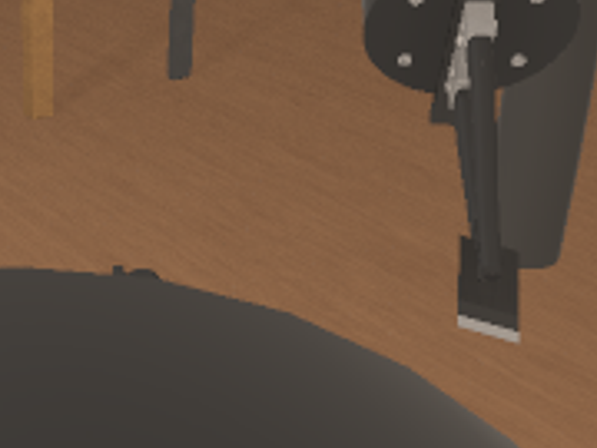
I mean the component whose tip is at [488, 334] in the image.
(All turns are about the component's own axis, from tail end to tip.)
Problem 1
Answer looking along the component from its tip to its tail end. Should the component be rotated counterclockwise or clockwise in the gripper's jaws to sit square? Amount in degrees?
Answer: Counterclockwise, 19.0°
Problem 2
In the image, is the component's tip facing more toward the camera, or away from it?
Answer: Toward
